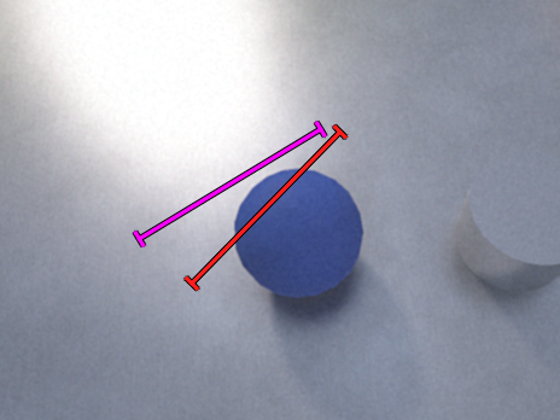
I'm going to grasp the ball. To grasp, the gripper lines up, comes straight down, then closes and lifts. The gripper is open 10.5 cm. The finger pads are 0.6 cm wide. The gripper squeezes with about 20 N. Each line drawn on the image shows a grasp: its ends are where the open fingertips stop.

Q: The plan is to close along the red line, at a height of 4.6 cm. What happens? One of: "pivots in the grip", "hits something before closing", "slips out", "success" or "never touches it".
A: slips out
